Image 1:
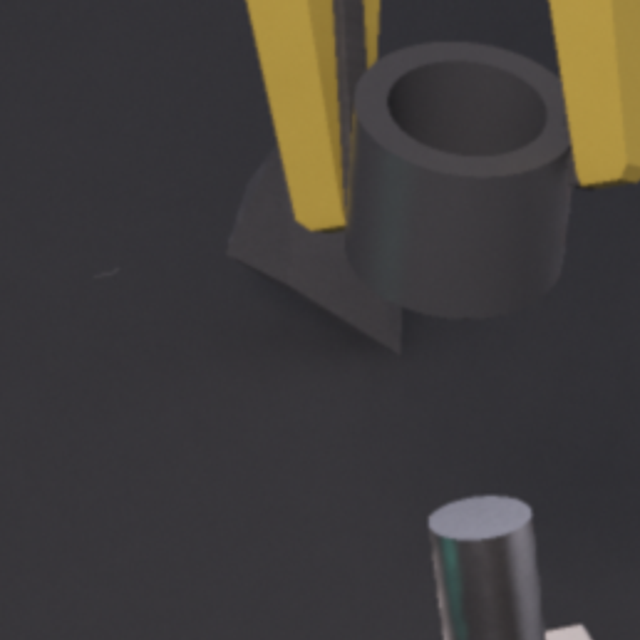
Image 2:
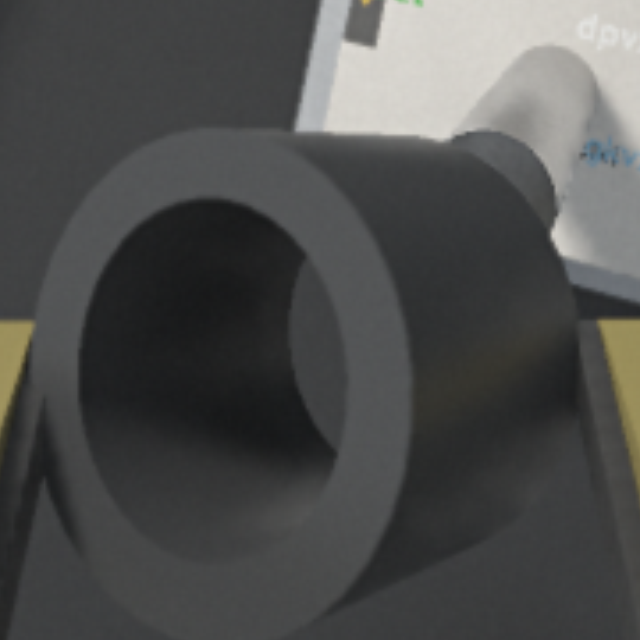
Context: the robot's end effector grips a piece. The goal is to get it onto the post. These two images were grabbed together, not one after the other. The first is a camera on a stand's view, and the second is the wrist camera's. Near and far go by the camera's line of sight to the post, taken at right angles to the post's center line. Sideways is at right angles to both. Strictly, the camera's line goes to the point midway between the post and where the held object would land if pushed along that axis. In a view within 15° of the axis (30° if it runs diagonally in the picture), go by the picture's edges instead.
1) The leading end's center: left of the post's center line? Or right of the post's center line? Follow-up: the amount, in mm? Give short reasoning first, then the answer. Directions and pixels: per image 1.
Leading end at (454, 251), post at (480, 517)
Gap along the axis ≈ 34.4 mm
Pushed straight on, it lands at (487, 516)
Its miss has a component of 7.0 px right
Scale that way ≈ 8.35 px/mm
Offset = 7.0 / 8.35 = 0.8 mm
=> Right, 0.8 mm
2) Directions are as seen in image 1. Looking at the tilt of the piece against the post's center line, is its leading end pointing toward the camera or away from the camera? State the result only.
Away
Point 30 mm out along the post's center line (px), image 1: (451, 287)
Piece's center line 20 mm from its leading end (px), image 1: (467, 114)
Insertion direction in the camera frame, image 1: [0.02, 0.89, 0.45]
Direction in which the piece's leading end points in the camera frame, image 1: [-0.21, 0.71, 0.67]
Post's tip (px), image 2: (486, 201)
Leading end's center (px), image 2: (403, 335)
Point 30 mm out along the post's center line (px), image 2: (424, 305)
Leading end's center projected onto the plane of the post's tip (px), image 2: (479, 208)
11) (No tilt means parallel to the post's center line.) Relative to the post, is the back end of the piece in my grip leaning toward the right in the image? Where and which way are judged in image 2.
No
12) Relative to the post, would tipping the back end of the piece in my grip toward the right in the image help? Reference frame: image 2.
Yes
